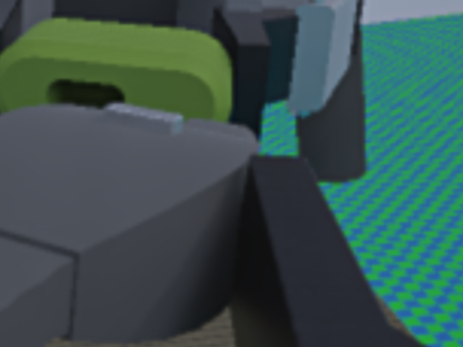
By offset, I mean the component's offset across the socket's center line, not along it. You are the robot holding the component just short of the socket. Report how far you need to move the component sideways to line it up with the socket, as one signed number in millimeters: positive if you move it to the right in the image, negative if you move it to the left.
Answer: -23 mm
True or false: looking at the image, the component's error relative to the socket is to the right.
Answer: True
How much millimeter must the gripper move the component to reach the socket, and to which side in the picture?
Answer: 23 mm to the left
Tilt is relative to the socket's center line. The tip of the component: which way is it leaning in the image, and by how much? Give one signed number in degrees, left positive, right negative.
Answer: -18°
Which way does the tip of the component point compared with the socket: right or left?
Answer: Right
